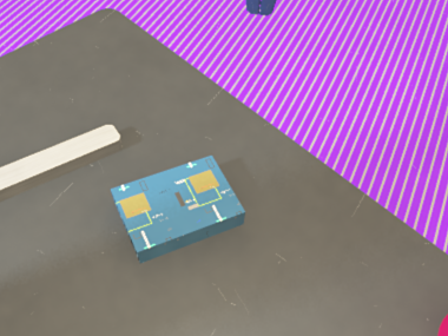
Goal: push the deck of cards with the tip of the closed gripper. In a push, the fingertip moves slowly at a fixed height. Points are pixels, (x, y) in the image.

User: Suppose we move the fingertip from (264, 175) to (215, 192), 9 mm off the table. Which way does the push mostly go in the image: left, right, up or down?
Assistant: left

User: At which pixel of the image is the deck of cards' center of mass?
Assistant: (177, 206)

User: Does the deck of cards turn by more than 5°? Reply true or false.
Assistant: false
